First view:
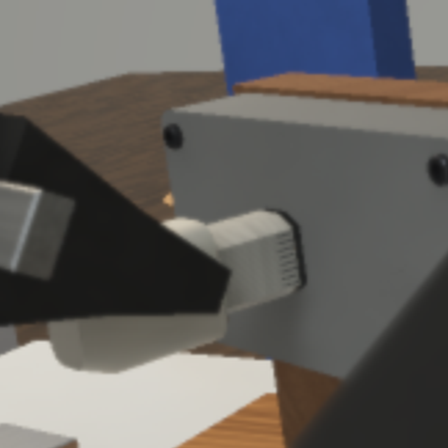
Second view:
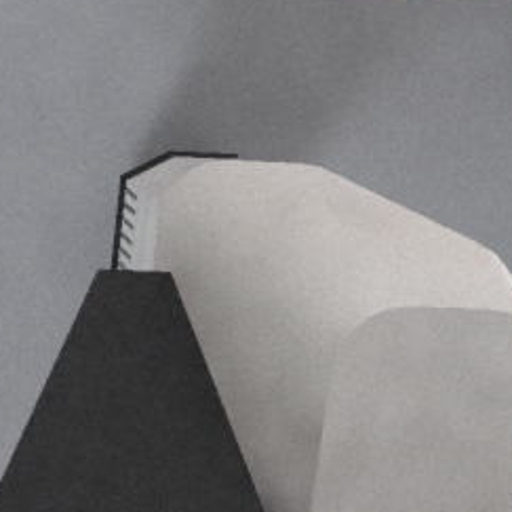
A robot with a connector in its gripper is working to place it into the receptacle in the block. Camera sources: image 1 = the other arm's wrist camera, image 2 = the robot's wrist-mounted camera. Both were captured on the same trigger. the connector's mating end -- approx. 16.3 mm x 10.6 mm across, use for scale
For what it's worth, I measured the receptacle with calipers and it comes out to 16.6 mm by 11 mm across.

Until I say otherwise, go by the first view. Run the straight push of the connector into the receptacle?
Yes. It's lined up and straight, so slide it straight in.
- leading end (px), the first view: [281, 253]
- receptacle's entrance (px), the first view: [287, 251]
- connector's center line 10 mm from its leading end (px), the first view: [237, 266]
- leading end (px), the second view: [175, 241]
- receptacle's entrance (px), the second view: [170, 237]
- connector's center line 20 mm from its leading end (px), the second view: [253, 310]
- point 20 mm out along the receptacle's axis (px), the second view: [246, 304]
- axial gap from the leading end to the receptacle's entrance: 1.4 mm
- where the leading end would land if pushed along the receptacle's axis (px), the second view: [171, 237]
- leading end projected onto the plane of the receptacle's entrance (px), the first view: [287, 251]
